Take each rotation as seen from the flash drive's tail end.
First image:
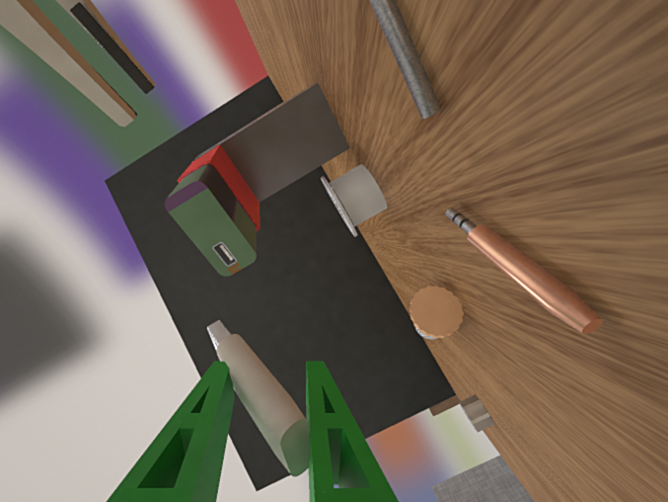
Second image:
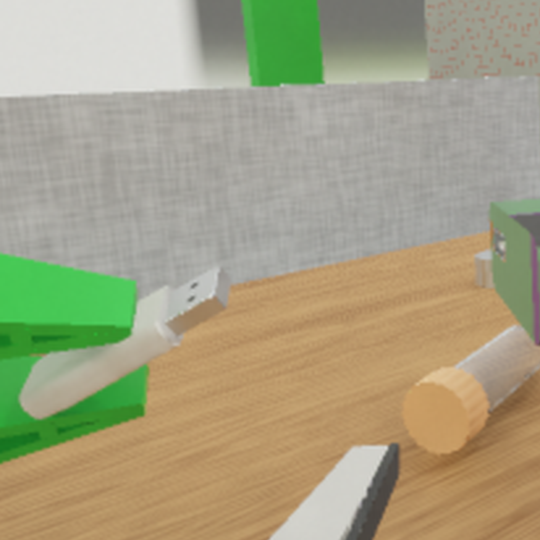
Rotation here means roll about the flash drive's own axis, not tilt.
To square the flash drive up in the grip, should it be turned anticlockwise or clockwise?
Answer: Clockwise
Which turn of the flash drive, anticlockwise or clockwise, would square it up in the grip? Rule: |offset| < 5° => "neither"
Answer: Clockwise
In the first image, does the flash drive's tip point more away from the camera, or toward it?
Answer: Away
